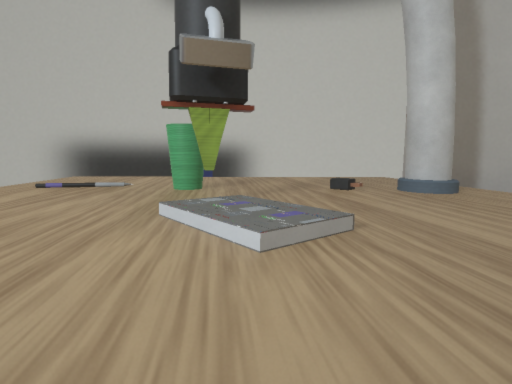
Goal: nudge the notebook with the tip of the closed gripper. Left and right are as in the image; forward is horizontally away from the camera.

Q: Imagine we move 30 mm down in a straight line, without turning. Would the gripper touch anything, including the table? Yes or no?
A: No
